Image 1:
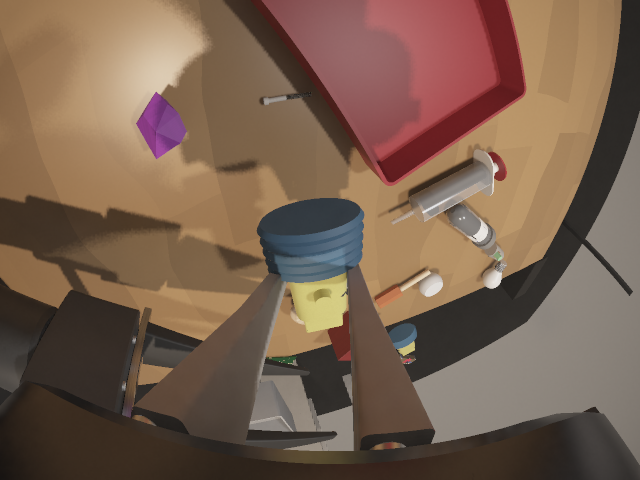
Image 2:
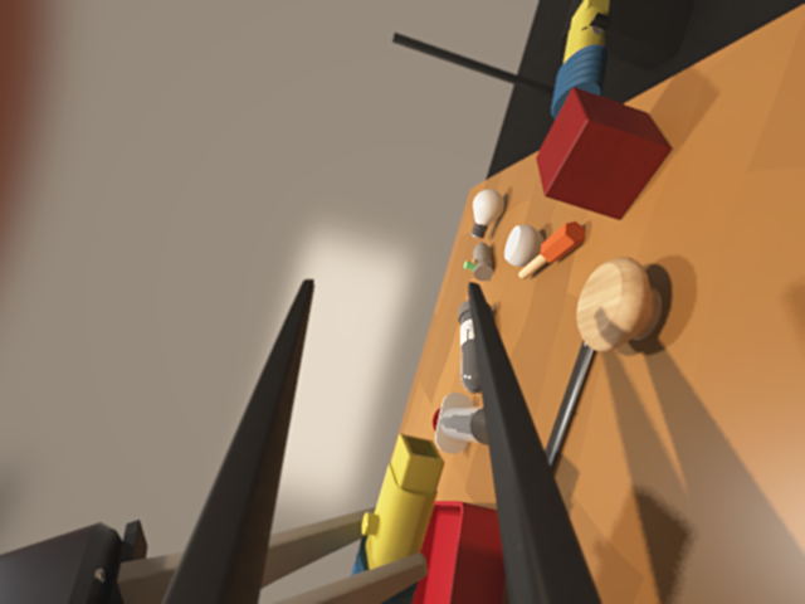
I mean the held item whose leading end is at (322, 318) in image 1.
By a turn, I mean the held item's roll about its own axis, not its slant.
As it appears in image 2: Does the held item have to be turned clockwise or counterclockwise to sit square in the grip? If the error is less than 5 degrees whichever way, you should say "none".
Counterclockwise
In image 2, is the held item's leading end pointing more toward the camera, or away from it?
Toward
